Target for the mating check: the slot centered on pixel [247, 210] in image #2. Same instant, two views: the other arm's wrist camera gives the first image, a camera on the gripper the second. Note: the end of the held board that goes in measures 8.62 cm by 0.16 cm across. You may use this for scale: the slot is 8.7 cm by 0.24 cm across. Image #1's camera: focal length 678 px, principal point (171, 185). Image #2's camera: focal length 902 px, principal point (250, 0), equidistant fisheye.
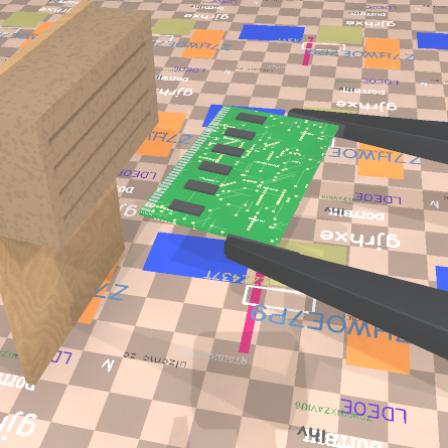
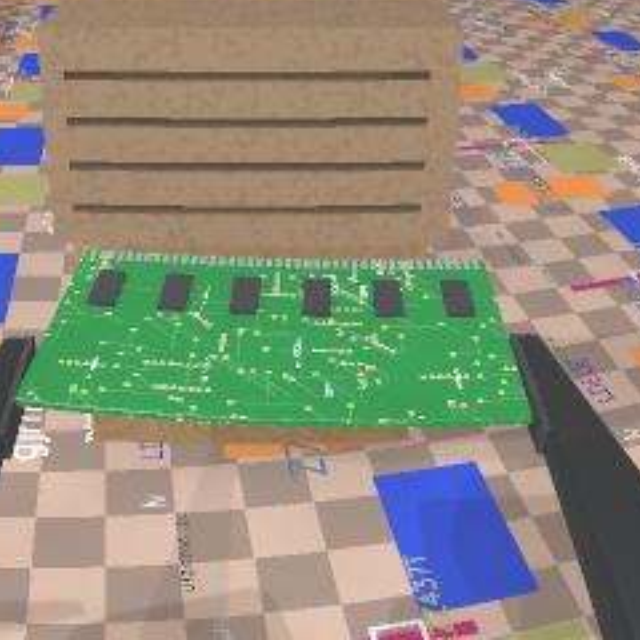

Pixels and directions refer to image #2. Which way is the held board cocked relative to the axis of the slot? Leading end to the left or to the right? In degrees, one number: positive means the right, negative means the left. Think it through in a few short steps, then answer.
Leading end at (283, 261)
50 mm back along its center line: (271, 407)
If it were straight, that would be at (293, 408)
The difference has a component of 21.2 px to the left
At about 6.04 px/mm, that's 21.2 / 6.04 = 3.5 mm
Its tail end leans asin(3.5 / 50) = 4° that way, so its leading end points to the right
=> 4
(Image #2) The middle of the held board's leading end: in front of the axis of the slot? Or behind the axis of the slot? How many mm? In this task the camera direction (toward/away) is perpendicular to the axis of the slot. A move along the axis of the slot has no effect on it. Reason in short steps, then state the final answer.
Image #2: leading end at (283, 261), slot at (247, 210)
Image #1: leading end at (185, 154), slot at (112, 159)
Let g be the gap along the axis, d the offset away from image #2's camera, and s the offset to the right in image #2
s ≈ 8.0 mm
In image #2 it looks 10.9 mm out along the axis: 0.45 g + 0.89 d - 0.03 s = 10.9
In image #1 it looks 30.0 mm out along the axis: 0.91 g + 0.26 d + 0.32 s = 30.0
Solving: g = 31.1 mm, d = -3.2 mm
=> 3.2 mm in front
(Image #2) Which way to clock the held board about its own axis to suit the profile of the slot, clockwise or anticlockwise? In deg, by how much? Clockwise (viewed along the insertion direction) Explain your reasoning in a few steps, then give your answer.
Across its leading end, its midline runs from (95, 252) to (473, 262)
Matched to the slot, that would run from (95, 252) to (473, 262)
So it's rolled about 0°
=> 0 degrees
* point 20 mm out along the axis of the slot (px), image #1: (155, 166)
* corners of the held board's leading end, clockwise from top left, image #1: (222, 107), (222, 110), (141, 211), (140, 208)
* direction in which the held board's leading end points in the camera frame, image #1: [-0.90, -0.21, 0.38]
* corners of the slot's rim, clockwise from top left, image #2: (77, 203), (416, 204), (415, 212), (78, 212)
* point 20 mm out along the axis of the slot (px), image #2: (246, 250)
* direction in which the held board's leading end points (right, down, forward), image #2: [0.07, -0.23, 0.97]
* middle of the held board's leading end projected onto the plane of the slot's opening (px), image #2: (279, 197)
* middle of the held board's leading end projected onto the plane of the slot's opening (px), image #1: (119, 143)
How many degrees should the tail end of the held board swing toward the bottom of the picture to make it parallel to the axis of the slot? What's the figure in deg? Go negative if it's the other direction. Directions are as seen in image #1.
-2
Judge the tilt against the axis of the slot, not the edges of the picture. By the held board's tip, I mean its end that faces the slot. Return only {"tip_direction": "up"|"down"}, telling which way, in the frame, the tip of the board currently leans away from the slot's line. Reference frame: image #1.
{"tip_direction": "up"}
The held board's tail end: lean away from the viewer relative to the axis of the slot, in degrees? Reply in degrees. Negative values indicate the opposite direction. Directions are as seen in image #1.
-3
